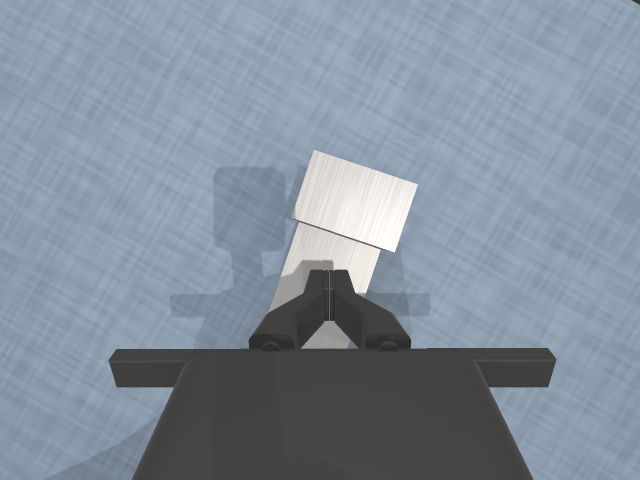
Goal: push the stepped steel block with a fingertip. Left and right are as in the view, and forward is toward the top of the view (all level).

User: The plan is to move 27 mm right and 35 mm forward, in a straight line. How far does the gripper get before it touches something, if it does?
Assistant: About 15 mm

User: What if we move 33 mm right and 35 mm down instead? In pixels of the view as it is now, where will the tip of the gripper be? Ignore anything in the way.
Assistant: (395, 277)

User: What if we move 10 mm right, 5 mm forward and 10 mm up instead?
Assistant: (355, 275)

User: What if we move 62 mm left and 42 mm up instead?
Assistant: (130, 300)

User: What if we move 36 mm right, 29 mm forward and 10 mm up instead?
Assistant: (421, 213)
